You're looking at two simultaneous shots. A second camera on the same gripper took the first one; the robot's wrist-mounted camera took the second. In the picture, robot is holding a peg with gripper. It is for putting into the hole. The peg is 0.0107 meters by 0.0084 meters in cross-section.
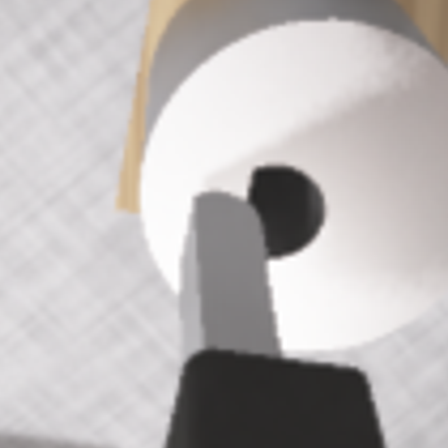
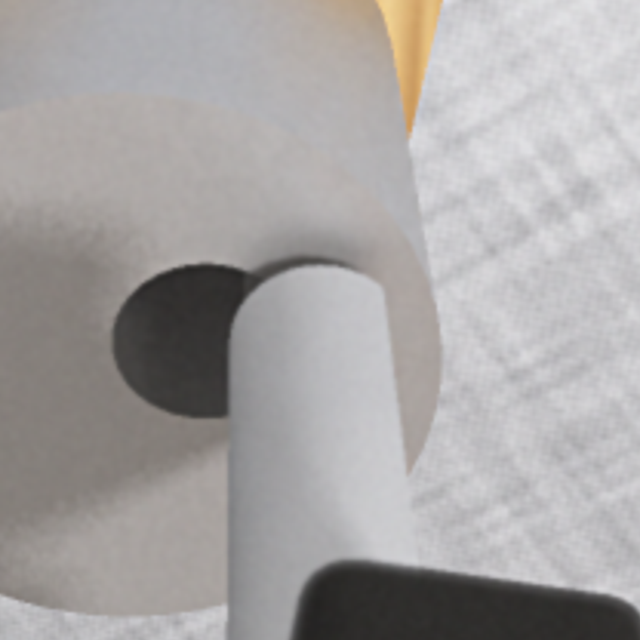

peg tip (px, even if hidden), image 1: [212, 231]
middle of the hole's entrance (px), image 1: [274, 212]
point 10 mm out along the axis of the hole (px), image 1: [282, 251]
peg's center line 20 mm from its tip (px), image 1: [222, 334]
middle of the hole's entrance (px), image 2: [205, 342]
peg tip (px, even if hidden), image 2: [318, 340]
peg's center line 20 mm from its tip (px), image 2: [331, 528]
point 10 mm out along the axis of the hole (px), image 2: [205, 441]
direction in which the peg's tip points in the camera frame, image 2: [0.00, -0.41, 0.91]
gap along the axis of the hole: 1.9 mm
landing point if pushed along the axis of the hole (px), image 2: [317, 322]
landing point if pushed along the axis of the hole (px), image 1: [212, 224]
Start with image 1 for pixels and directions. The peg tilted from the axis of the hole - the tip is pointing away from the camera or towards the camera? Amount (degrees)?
towards, 5.4°
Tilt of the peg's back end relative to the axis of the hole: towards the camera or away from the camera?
away
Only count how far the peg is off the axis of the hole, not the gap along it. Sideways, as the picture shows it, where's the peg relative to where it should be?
Too far left
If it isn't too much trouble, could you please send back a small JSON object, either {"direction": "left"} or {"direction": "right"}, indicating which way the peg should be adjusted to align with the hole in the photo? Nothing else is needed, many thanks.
{"direction": "right"}
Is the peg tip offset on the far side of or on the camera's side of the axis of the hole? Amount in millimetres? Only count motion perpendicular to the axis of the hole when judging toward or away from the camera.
far side, 0.4 mm
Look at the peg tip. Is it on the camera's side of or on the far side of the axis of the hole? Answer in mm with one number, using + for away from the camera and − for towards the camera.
+0.4
